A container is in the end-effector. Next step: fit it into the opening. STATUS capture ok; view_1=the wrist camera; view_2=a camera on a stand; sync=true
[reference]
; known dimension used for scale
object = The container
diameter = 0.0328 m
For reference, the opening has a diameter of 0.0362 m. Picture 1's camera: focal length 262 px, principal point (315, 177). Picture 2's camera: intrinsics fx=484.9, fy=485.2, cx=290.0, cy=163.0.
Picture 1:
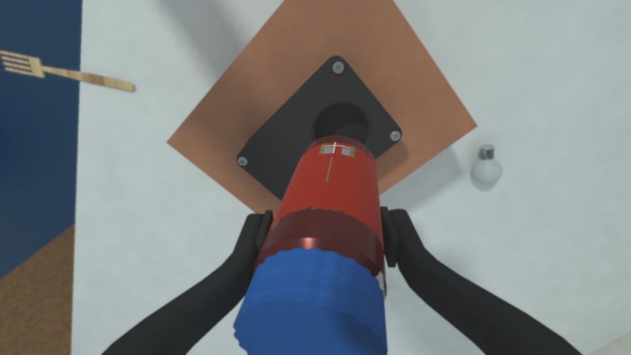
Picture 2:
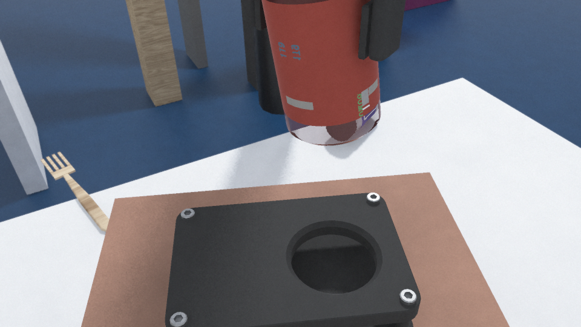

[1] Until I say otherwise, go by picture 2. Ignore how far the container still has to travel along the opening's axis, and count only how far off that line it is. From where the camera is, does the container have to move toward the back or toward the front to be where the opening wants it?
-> front

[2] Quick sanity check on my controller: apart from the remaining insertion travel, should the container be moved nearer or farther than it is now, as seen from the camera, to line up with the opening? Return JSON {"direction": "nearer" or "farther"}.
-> {"direction": "nearer"}

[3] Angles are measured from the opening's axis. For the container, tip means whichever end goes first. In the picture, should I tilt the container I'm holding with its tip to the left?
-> Yes

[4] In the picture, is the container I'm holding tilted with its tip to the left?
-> No

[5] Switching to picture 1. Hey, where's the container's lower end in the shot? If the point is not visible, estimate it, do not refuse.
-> (337, 169)

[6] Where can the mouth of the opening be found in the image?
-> (341, 133)

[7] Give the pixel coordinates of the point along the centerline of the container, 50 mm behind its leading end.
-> (322, 261)

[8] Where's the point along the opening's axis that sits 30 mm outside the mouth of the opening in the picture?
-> (344, 150)

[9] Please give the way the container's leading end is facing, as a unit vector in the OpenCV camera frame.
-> [0.15, -0.52, 0.84]

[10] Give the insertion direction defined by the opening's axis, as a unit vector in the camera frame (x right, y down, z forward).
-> [0.02, -0.47, 0.88]

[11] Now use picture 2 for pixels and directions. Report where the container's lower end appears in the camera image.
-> (333, 121)

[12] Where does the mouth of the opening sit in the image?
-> (333, 254)

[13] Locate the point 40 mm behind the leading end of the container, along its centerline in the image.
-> (319, 10)

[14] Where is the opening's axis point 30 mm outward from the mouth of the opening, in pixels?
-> (336, 202)

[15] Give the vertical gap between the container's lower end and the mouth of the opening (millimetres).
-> 62 mm

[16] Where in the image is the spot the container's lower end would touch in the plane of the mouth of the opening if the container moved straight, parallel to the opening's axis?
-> (328, 241)

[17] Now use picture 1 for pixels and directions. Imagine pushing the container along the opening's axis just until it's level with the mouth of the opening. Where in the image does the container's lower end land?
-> (332, 125)

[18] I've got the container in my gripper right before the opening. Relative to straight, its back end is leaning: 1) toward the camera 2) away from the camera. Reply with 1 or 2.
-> 2

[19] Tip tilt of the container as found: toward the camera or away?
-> As found, the tip is tilted 2.2° toward the camera.

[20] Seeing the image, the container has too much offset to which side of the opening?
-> The left

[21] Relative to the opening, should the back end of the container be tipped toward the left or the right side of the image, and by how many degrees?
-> Toward the right side, 8.1 degrees

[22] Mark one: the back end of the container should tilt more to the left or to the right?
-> right
